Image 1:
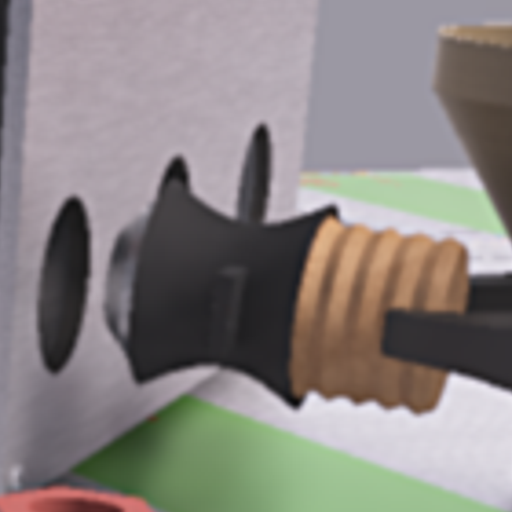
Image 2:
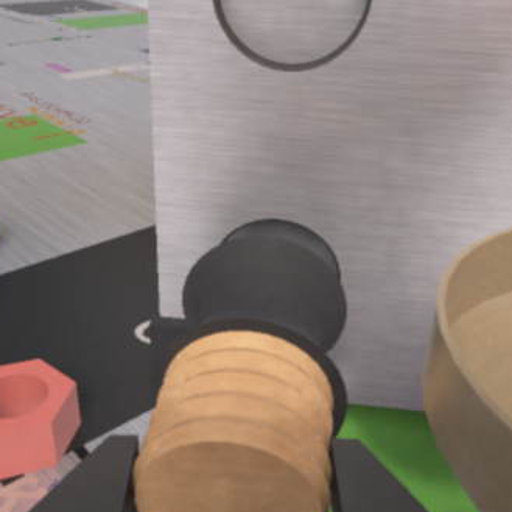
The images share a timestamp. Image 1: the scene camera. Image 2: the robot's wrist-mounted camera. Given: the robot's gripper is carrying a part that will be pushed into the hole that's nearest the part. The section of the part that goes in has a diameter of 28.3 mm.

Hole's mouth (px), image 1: (64, 285)
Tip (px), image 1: (119, 277)
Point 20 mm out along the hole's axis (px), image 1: (169, 297)
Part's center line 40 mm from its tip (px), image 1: (333, 311)
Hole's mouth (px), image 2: (274, 278)
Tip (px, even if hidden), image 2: (266, 290)
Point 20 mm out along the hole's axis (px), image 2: (266, 323)
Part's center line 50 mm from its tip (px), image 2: (237, 455)
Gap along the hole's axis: 10.5 mm
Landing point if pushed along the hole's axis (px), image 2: (271, 268)
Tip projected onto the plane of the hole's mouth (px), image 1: (64, 271)
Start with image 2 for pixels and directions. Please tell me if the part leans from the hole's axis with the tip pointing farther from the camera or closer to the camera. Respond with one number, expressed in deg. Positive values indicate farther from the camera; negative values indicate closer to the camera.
-3
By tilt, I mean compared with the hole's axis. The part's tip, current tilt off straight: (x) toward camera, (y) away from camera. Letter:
x
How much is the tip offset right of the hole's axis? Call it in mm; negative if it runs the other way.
-1.3
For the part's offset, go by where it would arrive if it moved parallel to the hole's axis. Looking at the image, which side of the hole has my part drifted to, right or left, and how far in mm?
Left, 1.3 mm
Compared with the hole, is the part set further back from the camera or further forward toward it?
Further forward
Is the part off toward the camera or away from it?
toward
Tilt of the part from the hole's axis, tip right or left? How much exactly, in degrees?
Left, 1°
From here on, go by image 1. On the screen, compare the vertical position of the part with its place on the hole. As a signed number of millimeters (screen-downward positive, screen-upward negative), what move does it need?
+2.5 mm
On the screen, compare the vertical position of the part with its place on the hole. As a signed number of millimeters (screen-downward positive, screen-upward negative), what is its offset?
-2.5 mm
